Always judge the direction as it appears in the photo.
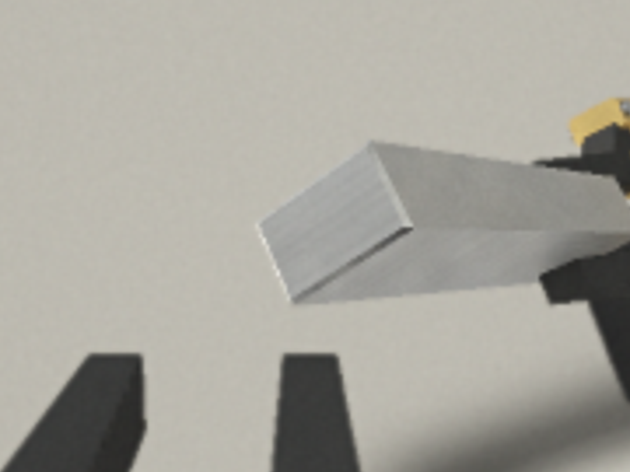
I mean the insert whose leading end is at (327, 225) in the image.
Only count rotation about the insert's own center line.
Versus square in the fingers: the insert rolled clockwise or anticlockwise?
anticlockwise
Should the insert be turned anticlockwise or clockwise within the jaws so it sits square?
clockwise
